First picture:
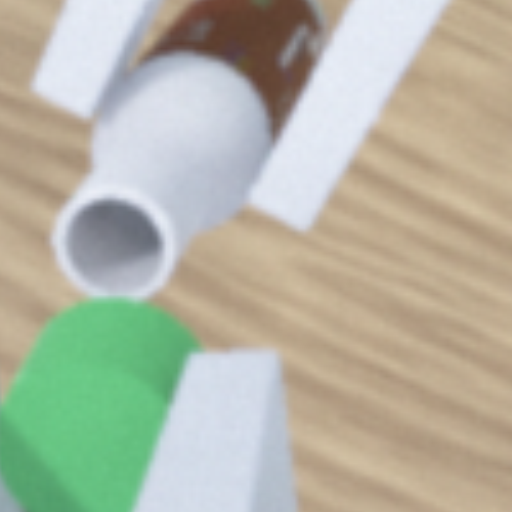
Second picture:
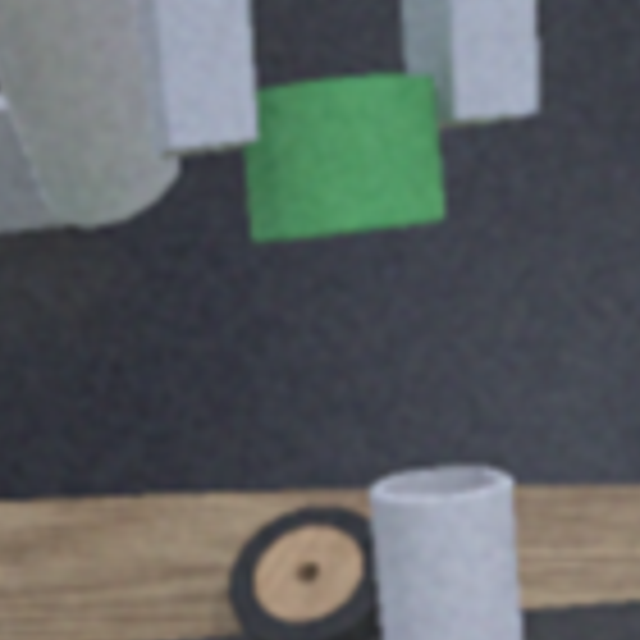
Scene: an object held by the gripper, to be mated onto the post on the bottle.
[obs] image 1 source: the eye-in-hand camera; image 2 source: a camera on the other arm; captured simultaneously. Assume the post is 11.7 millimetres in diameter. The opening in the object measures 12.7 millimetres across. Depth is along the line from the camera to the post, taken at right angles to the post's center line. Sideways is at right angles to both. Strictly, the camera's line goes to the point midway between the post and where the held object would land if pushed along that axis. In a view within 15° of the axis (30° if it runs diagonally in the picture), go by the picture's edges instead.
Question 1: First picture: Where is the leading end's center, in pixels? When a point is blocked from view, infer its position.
x=122, y=382
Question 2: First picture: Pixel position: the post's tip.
x=114, y=246
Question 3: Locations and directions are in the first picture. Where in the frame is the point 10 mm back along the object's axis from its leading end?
x=95, y=444
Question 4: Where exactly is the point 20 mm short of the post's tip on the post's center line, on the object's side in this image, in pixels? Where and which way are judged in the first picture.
x=55, y=338
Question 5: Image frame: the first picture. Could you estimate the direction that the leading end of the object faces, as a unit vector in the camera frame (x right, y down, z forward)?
[-0.02, -0.42, 0.91]
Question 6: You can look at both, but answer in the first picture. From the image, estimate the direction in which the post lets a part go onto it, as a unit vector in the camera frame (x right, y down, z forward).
[0.01, -0.40, 0.92]
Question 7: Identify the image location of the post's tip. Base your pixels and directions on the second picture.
x=440, y=483
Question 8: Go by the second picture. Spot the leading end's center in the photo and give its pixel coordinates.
x=348, y=229
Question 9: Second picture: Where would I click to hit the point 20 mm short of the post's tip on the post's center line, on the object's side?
x=426, y=240
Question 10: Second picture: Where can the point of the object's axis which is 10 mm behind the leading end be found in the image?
x=339, y=107
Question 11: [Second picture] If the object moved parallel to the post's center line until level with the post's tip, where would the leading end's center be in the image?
x=365, y=484
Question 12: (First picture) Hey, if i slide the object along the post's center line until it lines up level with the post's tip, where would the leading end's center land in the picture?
x=176, y=280
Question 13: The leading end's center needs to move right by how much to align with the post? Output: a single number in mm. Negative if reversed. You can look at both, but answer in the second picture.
6.2
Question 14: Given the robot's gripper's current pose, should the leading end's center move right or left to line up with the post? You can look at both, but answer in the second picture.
right
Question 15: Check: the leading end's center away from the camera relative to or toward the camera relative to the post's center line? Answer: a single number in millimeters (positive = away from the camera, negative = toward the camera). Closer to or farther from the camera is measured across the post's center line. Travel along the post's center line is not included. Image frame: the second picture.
2.1
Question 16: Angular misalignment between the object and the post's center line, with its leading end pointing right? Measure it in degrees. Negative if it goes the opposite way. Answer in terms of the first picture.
-2
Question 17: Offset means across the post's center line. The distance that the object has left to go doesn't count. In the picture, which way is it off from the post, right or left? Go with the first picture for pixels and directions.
right
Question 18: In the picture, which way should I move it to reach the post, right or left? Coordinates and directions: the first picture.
left
